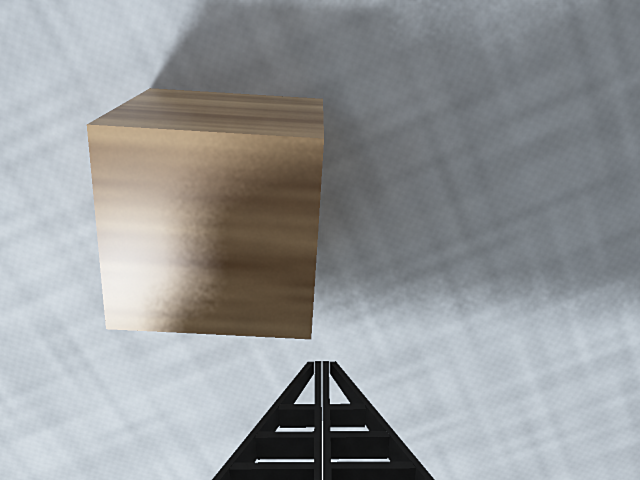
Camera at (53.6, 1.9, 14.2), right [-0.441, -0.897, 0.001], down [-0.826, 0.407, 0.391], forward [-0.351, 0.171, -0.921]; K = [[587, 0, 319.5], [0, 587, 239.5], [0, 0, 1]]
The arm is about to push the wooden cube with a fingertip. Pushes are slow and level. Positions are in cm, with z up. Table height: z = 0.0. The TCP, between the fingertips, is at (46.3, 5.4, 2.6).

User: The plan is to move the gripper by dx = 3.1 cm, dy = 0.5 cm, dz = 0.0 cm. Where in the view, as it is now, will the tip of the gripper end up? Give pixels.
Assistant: (239, 268)

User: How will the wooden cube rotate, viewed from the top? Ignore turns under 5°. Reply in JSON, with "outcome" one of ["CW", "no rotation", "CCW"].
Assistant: {"outcome": "no rotation"}

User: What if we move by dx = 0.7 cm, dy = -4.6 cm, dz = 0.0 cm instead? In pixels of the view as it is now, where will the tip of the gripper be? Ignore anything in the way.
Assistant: (495, 266)

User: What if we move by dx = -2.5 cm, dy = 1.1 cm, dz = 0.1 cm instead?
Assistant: (327, 462)
